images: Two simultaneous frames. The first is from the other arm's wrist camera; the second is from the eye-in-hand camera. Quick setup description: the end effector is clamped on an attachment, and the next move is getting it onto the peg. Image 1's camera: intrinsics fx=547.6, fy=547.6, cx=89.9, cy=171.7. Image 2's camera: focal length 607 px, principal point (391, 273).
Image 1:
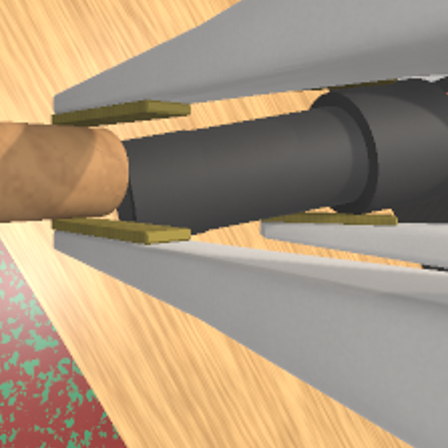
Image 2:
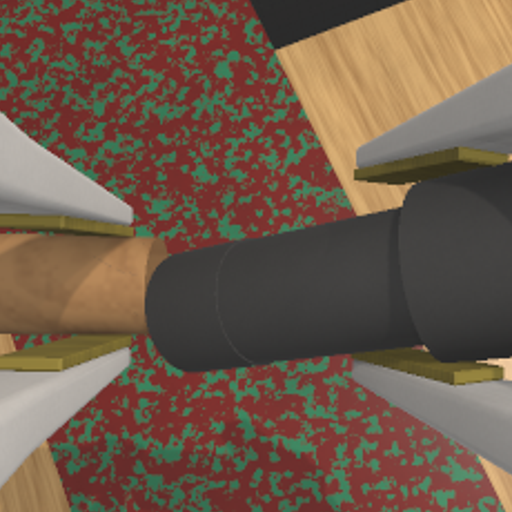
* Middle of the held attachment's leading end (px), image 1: (121, 194)
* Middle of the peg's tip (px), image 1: (98, 172)
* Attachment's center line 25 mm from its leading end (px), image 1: (207, 178)
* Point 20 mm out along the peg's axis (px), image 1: (151, 172)
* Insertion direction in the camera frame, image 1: [-0.78, 0.00, -0.62]
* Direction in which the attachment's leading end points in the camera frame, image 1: [-0.98, 0.18, -0.12]
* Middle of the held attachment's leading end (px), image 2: (191, 312)
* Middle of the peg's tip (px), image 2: (158, 286)
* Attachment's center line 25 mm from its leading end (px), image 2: (275, 298)
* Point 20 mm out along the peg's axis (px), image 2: (242, 287)
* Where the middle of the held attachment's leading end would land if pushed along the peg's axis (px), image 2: (157, 311)
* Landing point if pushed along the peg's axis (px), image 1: (99, 195)
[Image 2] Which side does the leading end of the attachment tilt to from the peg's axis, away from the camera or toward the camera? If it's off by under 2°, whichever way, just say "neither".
Away
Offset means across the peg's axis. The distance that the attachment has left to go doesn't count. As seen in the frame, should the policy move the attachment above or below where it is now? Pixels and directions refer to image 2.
Above
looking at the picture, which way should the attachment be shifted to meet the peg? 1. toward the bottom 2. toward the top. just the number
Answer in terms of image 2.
2
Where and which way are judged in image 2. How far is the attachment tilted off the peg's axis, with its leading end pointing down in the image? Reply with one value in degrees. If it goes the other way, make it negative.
8
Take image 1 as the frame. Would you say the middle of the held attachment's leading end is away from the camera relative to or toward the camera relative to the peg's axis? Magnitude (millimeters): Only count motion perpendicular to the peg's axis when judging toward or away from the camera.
Toward, 0.1 mm
